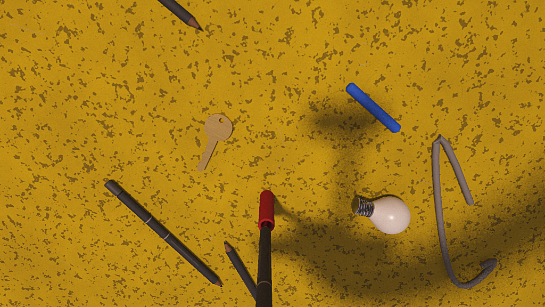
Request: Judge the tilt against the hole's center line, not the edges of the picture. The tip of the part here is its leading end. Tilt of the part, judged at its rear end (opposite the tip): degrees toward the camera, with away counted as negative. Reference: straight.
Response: 11°
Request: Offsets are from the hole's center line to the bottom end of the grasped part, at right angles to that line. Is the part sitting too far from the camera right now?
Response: No
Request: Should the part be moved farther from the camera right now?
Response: Yes
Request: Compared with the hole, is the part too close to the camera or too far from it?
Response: Too close
